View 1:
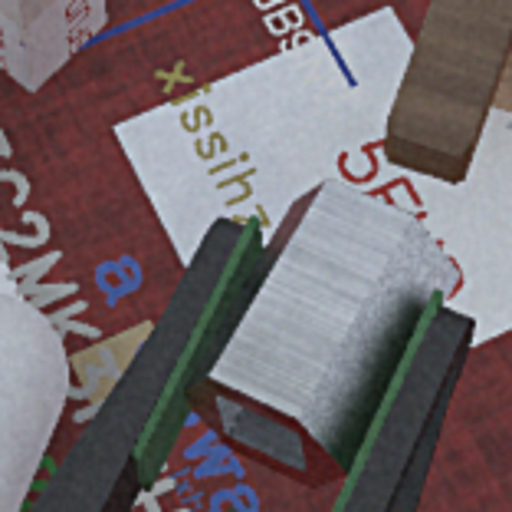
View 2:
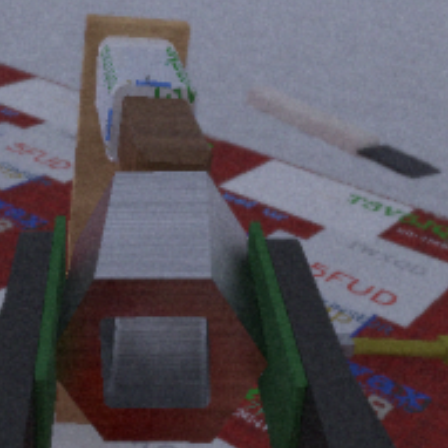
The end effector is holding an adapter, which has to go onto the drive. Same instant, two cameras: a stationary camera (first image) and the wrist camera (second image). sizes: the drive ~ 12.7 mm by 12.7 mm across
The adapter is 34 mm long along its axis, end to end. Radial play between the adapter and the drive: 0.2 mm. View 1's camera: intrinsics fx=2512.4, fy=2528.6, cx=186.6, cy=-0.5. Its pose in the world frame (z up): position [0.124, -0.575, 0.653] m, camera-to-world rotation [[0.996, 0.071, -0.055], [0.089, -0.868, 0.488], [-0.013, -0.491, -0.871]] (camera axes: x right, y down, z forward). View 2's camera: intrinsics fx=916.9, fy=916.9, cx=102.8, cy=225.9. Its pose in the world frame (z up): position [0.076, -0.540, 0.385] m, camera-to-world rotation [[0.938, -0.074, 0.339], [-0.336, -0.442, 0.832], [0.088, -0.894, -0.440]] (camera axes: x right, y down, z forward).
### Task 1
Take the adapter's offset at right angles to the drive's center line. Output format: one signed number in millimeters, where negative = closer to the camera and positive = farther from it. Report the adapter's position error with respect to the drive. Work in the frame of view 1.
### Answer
4

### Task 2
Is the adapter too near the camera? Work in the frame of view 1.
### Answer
No

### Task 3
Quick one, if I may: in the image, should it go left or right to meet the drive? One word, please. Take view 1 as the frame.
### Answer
right

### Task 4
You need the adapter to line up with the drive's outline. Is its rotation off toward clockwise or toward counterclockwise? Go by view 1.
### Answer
It's off toward counterclockwise.

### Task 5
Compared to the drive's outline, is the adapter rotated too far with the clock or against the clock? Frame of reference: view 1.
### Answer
against
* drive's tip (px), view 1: (422, 159)
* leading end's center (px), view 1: (376, 235)
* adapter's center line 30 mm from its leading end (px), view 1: (276, 407)
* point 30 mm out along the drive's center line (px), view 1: (355, 343)
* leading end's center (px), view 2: (162, 241)
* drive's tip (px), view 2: (172, 188)
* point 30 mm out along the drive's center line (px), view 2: (202, 278)
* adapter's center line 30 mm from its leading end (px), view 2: (156, 344)
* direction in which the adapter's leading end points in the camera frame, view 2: [0.08, -0.42, 0.90]
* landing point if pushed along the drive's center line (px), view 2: (153, 209)
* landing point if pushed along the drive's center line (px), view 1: (402, 165)

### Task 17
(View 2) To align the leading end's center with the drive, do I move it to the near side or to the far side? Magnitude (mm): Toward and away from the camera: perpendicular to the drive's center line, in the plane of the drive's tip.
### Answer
near side, 3 mm

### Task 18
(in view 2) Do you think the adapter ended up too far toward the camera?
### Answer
No
